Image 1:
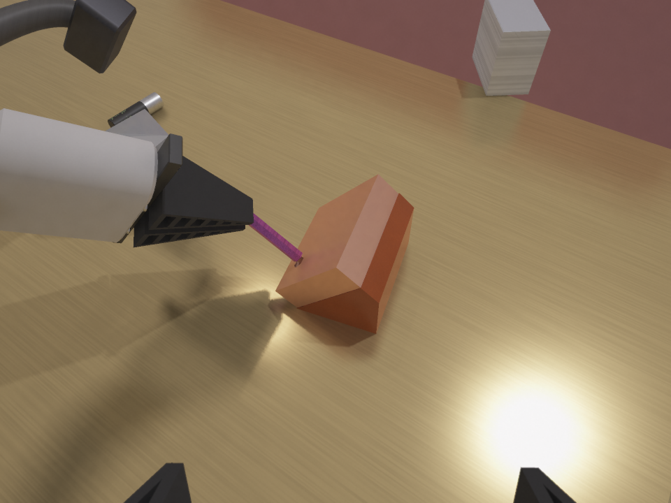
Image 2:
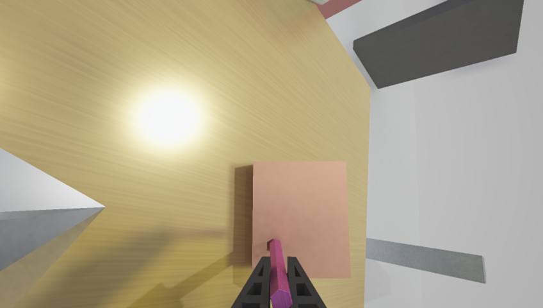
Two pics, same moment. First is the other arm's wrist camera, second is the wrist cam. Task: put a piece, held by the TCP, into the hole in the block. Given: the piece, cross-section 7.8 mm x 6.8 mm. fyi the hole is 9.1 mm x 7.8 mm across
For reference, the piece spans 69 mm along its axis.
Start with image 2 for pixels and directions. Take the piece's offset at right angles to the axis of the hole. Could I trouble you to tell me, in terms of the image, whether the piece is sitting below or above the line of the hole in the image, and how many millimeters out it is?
Above, 1.3 mm
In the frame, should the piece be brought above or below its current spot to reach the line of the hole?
Below
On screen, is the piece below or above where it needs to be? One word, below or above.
above
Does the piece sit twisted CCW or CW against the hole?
It sits twisted 13° CCW.
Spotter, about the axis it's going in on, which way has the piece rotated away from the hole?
Counterclockwise
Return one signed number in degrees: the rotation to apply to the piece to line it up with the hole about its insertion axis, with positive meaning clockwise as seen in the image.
13
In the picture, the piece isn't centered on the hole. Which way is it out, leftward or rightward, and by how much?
Rightward, 2.0 mm
